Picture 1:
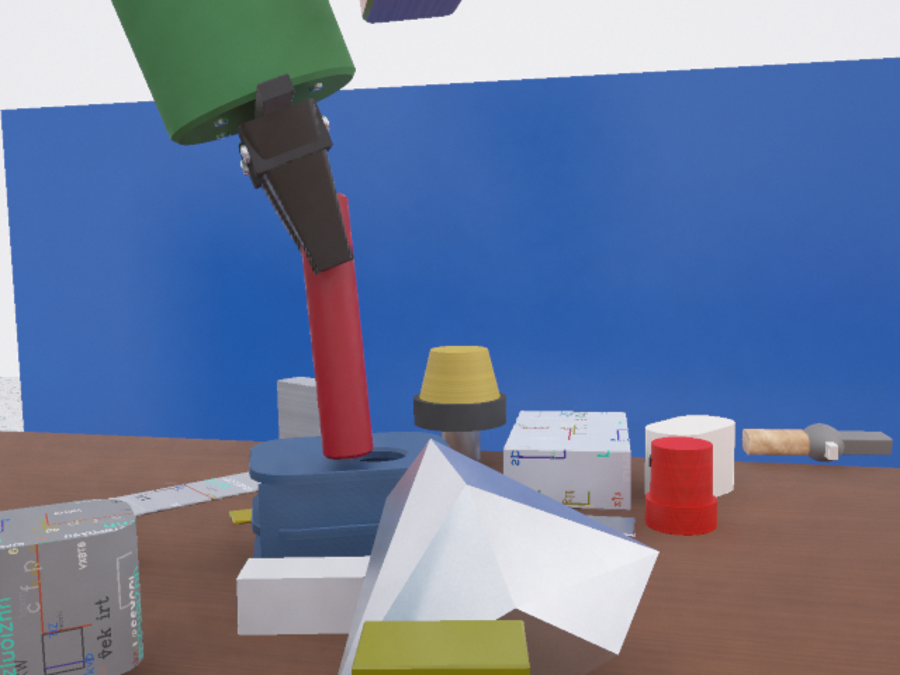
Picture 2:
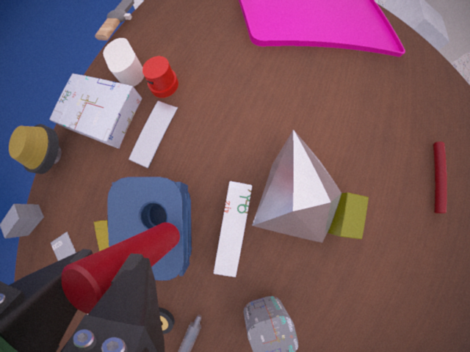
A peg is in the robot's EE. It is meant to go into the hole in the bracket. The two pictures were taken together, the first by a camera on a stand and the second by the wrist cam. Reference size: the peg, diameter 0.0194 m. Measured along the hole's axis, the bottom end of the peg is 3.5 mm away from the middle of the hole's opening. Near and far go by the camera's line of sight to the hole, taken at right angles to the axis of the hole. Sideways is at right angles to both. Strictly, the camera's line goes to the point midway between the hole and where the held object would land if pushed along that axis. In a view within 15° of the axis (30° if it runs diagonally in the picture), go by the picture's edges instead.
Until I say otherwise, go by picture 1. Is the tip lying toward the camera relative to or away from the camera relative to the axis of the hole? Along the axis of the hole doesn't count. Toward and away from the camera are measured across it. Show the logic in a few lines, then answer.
Picture 1: tip at (348, 455), hole at (378, 454)
Picture 2: tip at (167, 235), hole at (152, 217)
Let g be the gap along the axis, d the offset away from picture 1's camera, and s the offset to the right in picture 1
s ≈ -11.6 mm
In picture 1 it looks 0.1 mm out along the axis: 0.97 g + 0.23 d = 0.1
In picture 2 it looks -8.0 mm out along the axis: 0.33 g + 0.9 d - 0.28 s = -8.0
Solving: g = 3.4 mm, d = -13.7 mm
Answer: toward

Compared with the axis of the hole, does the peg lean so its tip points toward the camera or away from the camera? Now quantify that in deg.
4° toward

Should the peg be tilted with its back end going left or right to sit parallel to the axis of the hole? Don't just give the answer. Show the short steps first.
Tip at (348, 455)
50 mm back along its center line: (335, 326)
If it were straight, that would be at (344, 326)
The difference has a component of 9.7 px left
At about 2.64 px/mm, that's 9.7 / 2.64 = 3.7 mm
Its back end leans asin(3.7 / 50) = 4° that way, so its tip points right
Answer: right

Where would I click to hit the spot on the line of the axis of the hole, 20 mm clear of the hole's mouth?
(377, 405)

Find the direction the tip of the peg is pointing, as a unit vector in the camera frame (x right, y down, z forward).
[0.10, 0.99, 0.06]

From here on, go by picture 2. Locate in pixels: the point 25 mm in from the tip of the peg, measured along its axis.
(155, 243)

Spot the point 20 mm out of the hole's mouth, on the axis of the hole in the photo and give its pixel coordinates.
(143, 218)

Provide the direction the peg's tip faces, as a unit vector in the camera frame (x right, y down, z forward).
[0.03, 0.05, 1.00]

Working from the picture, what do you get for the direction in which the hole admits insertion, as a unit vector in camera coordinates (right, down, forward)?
[-0.04, 0.12, 0.99]

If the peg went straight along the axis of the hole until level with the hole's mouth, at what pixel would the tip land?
(169, 234)

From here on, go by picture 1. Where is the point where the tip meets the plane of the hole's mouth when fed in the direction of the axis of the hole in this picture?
(349, 463)

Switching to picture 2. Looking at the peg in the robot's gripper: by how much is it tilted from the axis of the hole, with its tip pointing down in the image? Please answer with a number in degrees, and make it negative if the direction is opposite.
-2

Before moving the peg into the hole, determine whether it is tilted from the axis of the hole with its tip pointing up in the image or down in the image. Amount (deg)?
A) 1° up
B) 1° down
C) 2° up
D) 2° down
C
